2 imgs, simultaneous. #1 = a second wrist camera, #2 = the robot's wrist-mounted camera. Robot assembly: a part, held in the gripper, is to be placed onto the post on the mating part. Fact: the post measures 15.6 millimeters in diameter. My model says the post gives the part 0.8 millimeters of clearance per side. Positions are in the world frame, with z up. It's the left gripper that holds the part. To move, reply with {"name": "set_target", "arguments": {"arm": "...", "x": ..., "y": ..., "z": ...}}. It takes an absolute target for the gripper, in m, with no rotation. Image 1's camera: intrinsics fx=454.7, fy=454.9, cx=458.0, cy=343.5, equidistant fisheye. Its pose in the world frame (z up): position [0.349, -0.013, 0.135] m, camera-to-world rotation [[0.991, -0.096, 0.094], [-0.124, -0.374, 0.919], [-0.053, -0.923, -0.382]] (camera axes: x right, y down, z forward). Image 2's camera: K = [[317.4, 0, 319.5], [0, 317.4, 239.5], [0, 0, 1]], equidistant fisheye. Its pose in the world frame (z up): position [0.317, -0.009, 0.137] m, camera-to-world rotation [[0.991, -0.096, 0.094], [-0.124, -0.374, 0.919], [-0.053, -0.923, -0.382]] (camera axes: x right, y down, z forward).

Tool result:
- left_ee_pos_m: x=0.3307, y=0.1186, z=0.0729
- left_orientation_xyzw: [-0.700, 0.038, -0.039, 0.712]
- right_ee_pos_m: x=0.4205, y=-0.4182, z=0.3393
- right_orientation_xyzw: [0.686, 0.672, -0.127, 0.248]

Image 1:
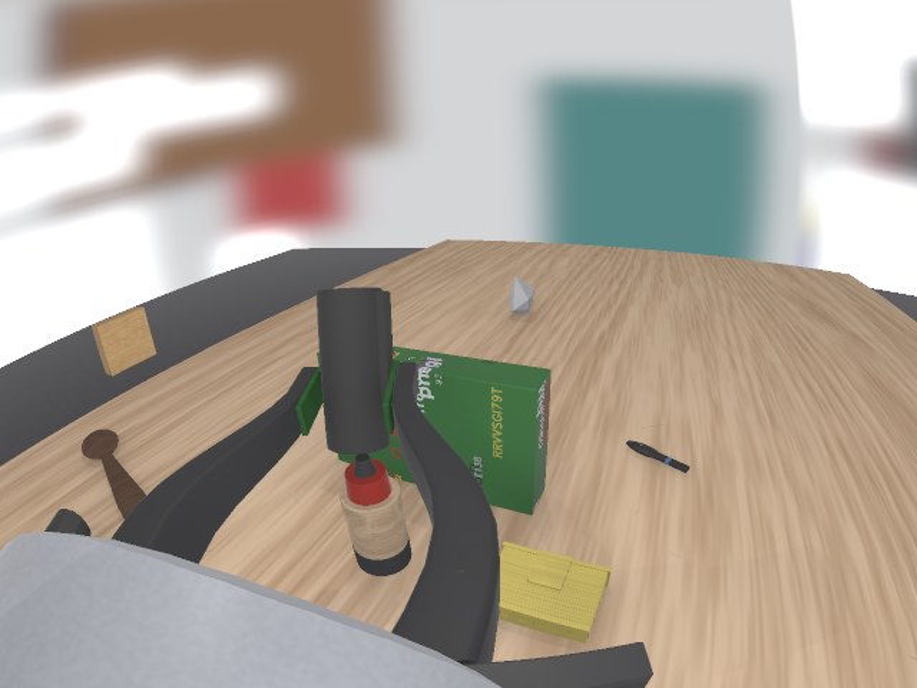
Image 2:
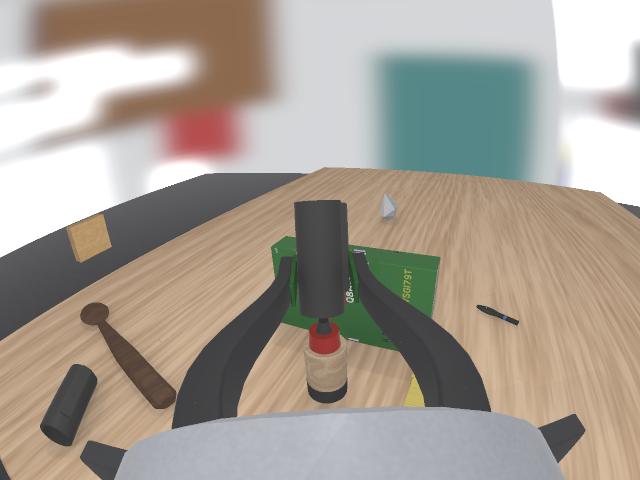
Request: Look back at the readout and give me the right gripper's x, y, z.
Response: x=0.4205, y=-0.4182, z=0.3393
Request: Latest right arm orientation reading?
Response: [0.686, 0.672, -0.127, 0.248]
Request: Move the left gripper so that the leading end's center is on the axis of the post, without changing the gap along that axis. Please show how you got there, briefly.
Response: Now at x=0.3307, y=0.1186, z=0.0729
Move by x=0.0003, y=0.0000, z=0.0000
x: 0.3307 + 0.0003 = 0.3310
y: 0.1186 + 0.0000 = 0.1186
z: 0.0729 + 0.0000 = 0.0729
Final answer: {"name": "set_target", "arguments": {"arm": "left", "x": 0.3310, "y": 0.1186, "z": 0.0729}}
